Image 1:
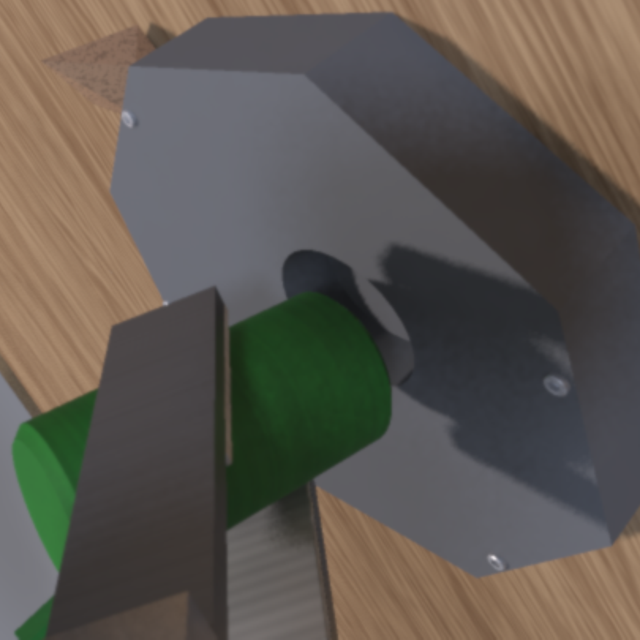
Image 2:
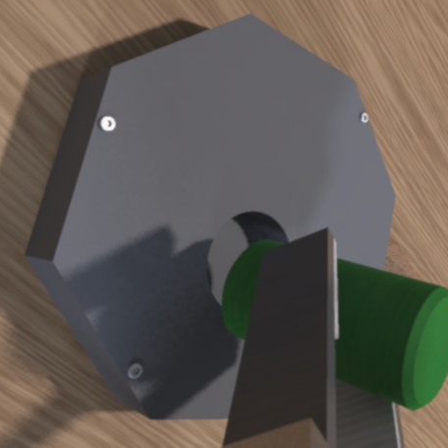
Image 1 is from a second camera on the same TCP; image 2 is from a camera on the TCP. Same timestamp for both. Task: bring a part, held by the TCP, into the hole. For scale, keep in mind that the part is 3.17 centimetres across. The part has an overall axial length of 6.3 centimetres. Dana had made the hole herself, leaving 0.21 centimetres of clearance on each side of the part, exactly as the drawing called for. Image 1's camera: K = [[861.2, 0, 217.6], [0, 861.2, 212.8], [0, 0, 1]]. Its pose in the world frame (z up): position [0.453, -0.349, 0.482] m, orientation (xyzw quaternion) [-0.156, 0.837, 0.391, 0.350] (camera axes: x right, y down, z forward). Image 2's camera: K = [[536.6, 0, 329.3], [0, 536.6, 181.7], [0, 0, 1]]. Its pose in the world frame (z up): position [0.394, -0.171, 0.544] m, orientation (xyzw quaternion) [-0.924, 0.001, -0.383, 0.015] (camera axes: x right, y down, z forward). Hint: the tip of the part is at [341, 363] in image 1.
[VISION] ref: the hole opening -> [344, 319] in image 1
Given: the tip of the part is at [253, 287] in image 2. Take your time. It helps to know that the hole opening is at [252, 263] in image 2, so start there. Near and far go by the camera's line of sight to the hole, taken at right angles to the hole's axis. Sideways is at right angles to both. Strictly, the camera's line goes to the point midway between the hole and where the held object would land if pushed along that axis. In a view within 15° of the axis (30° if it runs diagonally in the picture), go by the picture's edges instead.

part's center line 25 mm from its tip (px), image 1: [239, 417]
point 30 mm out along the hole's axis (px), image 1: [246, 410]
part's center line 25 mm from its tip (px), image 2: [316, 308]
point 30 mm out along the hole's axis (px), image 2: [311, 270]
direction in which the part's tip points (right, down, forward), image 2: [-0.82, -0.14, 0.55]
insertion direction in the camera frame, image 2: [-0.71, 0.03, 0.71]
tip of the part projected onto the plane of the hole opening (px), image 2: [232, 283]
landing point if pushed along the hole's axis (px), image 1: [378, 327]

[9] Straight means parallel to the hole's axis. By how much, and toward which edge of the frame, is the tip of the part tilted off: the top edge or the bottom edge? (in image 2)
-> 7.1° toward the top edge

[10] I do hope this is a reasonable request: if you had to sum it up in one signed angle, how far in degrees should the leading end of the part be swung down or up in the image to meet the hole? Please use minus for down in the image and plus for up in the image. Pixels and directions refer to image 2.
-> -7.1°

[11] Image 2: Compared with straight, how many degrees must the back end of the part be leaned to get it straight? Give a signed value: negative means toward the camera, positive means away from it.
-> -13.0°

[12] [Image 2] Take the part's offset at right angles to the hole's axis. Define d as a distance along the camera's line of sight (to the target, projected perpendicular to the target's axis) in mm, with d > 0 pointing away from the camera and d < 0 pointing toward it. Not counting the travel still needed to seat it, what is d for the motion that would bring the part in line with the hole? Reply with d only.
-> 7
